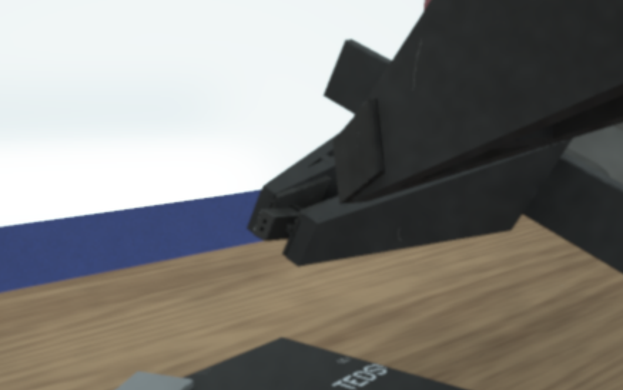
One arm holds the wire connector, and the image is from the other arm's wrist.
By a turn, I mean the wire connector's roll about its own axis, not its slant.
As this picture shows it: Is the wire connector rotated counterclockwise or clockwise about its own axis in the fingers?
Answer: Counterclockwise
